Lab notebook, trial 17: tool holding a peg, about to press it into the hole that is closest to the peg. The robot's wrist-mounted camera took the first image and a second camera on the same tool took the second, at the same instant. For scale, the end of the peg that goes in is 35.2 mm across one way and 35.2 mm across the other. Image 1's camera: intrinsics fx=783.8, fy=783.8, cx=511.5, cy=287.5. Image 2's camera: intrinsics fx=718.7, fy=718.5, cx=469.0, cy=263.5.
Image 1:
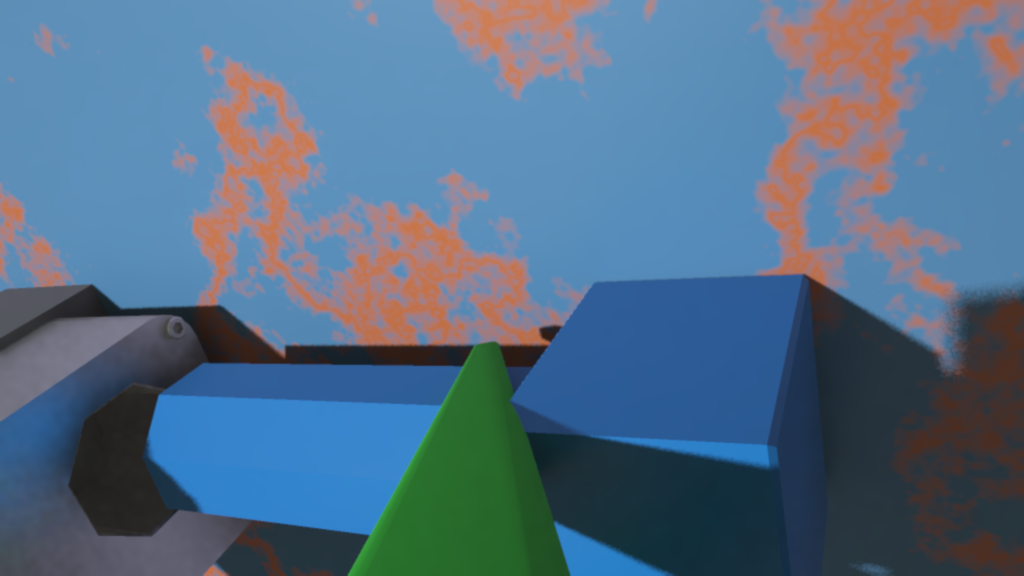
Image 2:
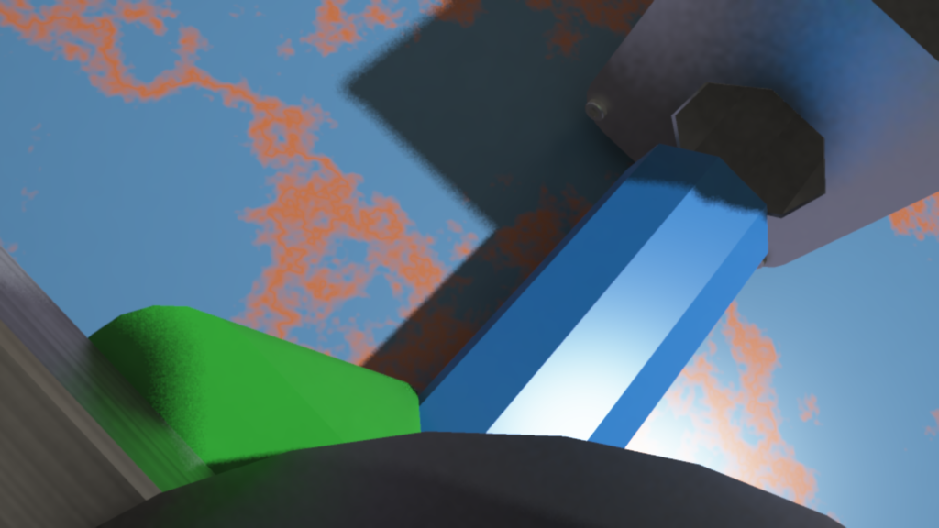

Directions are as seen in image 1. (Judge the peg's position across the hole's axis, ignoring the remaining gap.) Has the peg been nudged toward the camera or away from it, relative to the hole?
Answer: Away from it
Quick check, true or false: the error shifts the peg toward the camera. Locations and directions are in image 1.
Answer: False
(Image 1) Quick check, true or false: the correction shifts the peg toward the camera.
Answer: True
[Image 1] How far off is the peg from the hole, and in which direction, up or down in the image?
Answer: 6 mm up
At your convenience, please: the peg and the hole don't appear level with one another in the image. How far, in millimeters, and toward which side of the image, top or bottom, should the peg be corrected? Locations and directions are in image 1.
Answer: Toward the bottom, 6 mm
